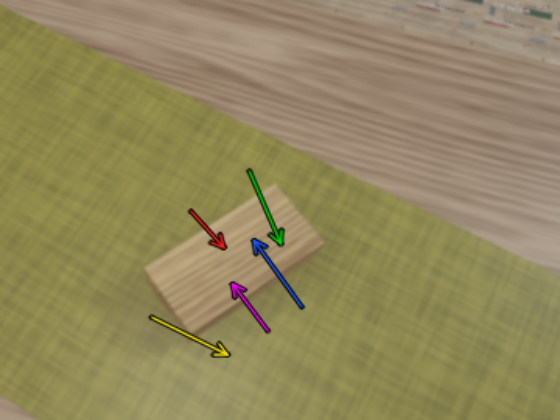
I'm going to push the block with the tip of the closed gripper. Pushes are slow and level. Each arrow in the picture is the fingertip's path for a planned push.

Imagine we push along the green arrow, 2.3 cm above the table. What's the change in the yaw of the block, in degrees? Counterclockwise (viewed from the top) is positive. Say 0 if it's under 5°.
-38
